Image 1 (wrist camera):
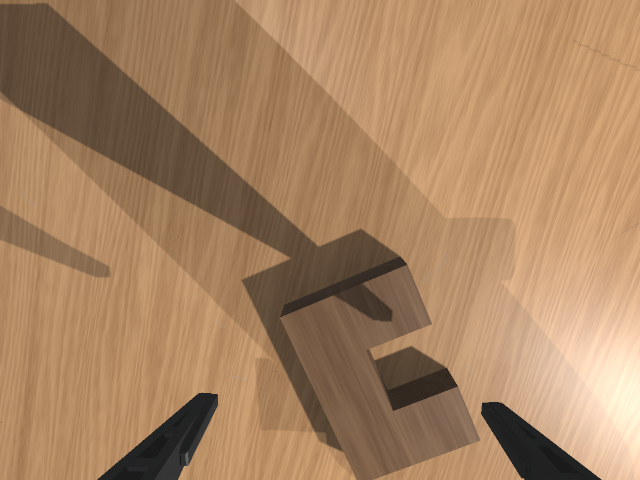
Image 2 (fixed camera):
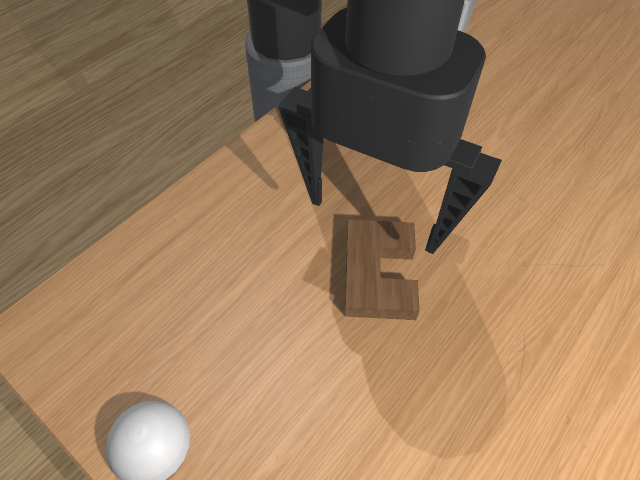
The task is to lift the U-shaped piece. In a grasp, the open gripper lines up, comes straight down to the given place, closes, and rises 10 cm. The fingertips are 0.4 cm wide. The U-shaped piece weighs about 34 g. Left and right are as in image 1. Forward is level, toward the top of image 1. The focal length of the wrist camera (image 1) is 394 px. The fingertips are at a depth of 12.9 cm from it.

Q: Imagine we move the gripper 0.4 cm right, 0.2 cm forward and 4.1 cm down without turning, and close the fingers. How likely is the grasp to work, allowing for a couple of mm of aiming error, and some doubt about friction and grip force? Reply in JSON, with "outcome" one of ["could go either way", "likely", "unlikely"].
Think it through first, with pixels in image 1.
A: Open fingertips: (254, 341) and (455, 347)
Their height above the table: 0.4 cm
Way in: clear.
The fingers overlap it by 1.2 cm from their tips.
Width at the pads: 2.8 cm
Once gripped, the pads press on it about 20° from head-on.
Weight: about 34 g
Center of mass: (373, 373), 1.9 cm horizontally from the middle of where it's gripped
The pads can hold that.
Answer: {"outcome": "likely"}
